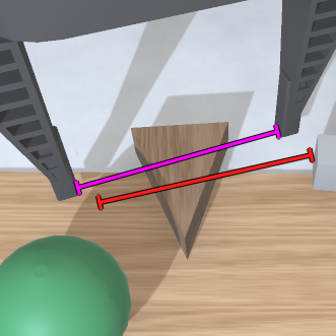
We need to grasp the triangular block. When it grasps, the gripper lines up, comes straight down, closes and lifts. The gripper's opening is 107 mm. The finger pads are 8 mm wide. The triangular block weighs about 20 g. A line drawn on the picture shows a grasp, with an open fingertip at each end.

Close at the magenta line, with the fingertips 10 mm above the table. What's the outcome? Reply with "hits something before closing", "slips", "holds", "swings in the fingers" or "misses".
holds
